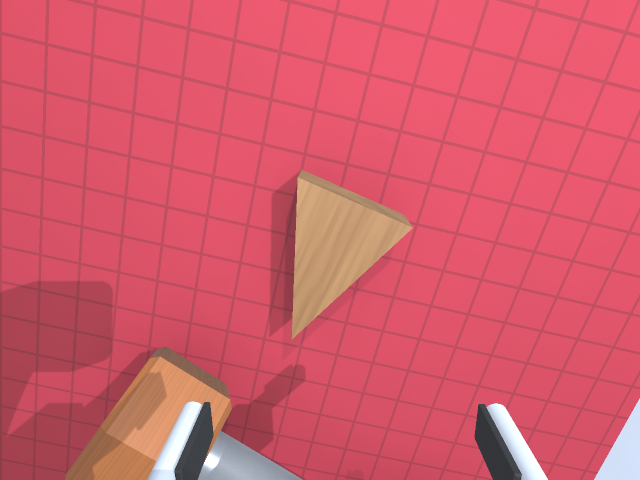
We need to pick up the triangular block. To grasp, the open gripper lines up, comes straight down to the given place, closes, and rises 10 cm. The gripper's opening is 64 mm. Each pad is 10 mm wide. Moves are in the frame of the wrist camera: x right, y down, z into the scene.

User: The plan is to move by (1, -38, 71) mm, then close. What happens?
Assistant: It's held firmly, and lifts cleanly.
